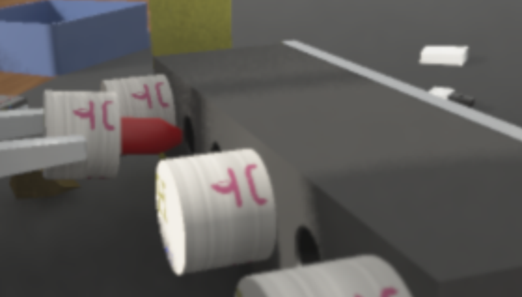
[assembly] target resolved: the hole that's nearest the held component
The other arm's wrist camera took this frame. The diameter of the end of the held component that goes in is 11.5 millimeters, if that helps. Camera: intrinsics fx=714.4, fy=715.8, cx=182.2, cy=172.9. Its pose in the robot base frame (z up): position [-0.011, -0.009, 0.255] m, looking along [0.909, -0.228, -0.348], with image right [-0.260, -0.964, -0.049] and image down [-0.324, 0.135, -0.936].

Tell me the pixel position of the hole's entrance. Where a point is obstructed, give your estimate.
(189, 135)
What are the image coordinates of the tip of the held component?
(180, 136)
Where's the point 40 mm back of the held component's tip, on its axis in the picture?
(48, 135)
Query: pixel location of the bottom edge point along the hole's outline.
(191, 154)
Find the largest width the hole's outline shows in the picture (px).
38 px
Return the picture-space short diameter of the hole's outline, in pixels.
9 px
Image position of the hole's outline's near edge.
(193, 134)
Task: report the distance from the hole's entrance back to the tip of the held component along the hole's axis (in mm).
2.7 mm
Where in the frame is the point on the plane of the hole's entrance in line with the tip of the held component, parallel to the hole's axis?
(188, 135)
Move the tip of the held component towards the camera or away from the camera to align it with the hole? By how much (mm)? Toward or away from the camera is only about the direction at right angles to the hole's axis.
Unclear from this view: probably between 4.0 mm towards and 7.0 mm away. A closer look or another angle would help.
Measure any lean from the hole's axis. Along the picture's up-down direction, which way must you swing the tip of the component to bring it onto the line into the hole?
Upward
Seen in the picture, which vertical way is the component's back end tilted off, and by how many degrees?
Up, 8°
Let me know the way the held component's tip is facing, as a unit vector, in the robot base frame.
[-0.05, -0.99, -0.12]
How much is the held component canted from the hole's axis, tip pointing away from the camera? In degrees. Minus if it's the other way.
-1
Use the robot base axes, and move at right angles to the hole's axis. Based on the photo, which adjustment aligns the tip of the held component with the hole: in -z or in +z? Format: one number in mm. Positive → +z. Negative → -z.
0.0
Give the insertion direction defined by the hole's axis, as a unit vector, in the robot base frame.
[0.00, -1.00, 0.00]
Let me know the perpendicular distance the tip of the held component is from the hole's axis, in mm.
0.2 mm
